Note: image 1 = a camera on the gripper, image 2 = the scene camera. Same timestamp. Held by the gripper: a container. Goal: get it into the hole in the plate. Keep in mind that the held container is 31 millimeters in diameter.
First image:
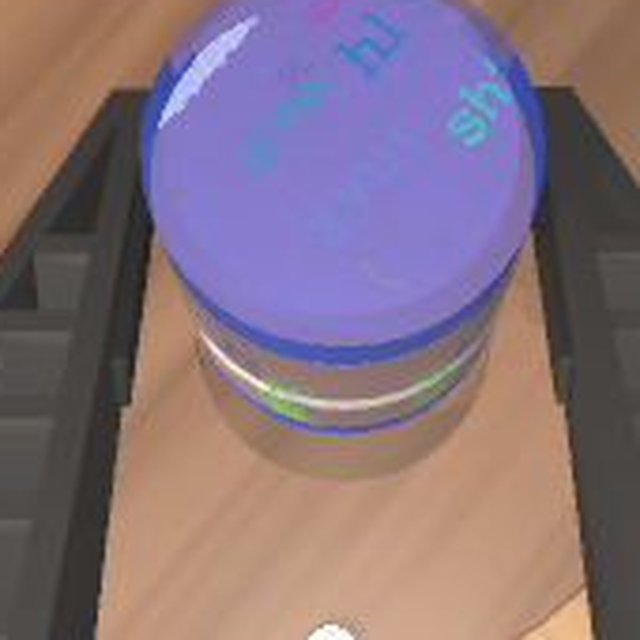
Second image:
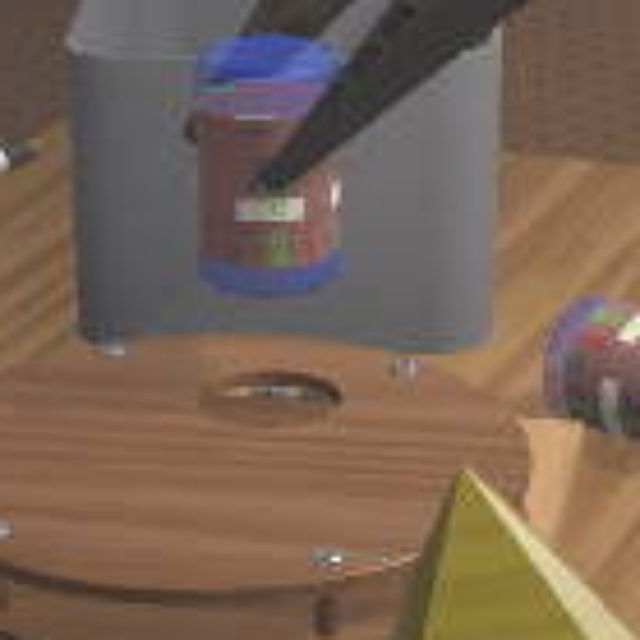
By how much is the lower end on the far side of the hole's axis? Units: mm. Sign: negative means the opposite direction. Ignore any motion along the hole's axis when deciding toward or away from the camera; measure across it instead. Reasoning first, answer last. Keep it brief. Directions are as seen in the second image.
Lower end at x=268, y=277, hole at x=268, y=398
Gap along the axis ≈ 28.9 mm
Pushed straight in, it lands at x=269, y=398
Its miss has a component of 0.2 px to the far side
Scale that way ≈ 1.68 px/mm
Offset = 0.2 / 1.68 = 0.1 mm
So: 0.1
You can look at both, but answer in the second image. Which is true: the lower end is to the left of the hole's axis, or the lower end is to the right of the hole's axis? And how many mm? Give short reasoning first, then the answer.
Lower end at x=268, y=277, hole at x=268, y=398
Gap along the axis ≈ 28.9 mm
Pushed straight in, it lands at x=269, y=398
Its miss has a component of 1.3 px right
Scale that way ≈ 4.39 px/mm
Offset = 1.3 / 4.39 = 0.3 mm
So: 0.3 mm right
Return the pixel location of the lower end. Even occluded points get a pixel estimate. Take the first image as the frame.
x=343, y=281
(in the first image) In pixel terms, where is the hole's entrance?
x=343, y=333
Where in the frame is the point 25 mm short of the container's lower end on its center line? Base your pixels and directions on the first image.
x=342, y=220
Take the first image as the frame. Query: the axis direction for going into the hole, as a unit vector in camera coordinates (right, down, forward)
[0.00, 0.30, 0.95]
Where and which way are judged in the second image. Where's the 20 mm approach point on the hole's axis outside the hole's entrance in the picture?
x=267, y=315
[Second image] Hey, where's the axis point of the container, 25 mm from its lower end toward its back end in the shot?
x=267, y=167
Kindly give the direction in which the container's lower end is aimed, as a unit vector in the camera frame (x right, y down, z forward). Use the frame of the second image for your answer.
[0.03, 0.86, 0.51]
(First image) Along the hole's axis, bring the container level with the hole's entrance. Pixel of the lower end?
x=343, y=336
